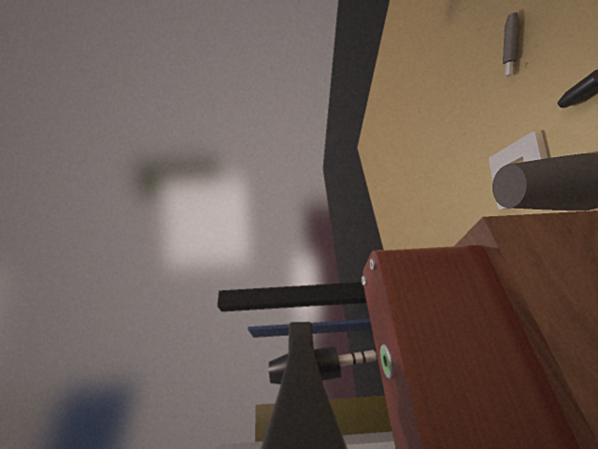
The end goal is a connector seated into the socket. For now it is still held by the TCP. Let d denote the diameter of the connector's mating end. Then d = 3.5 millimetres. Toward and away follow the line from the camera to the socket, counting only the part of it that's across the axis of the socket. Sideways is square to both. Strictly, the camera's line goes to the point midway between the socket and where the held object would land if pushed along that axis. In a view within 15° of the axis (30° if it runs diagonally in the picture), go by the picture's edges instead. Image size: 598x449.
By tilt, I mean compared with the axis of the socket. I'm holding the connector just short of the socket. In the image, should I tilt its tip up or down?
Down

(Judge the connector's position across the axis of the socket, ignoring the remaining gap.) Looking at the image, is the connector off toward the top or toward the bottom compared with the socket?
It's off toward the top of the image.

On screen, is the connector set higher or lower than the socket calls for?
higher
